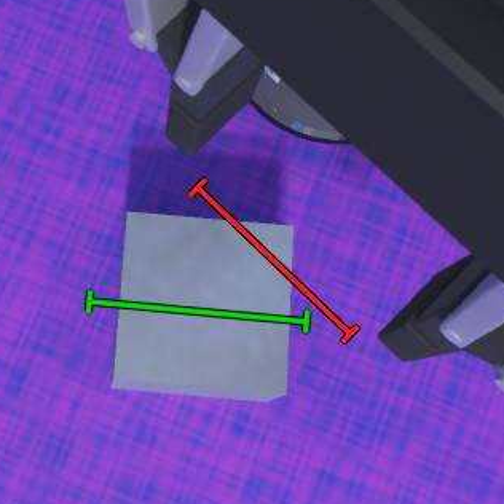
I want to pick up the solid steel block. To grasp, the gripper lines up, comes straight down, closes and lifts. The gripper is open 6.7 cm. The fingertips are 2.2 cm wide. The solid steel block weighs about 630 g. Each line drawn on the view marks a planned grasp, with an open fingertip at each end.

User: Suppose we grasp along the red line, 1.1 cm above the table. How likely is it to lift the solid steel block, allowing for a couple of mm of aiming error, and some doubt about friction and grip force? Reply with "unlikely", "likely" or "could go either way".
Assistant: unlikely
